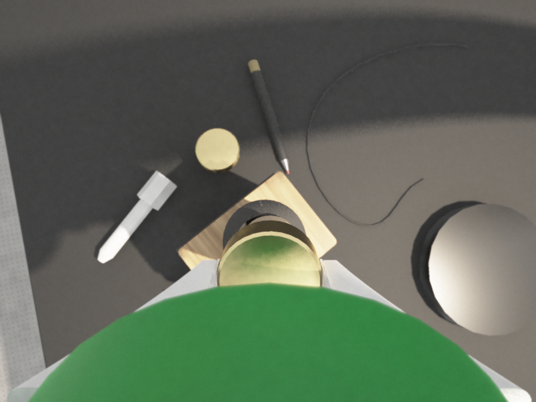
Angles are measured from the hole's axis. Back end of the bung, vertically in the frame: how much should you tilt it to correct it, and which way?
21°, up
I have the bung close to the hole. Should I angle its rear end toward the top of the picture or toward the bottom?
Top
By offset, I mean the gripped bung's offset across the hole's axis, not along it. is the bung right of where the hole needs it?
yes
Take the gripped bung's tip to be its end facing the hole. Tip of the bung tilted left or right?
Right
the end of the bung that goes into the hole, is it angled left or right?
right
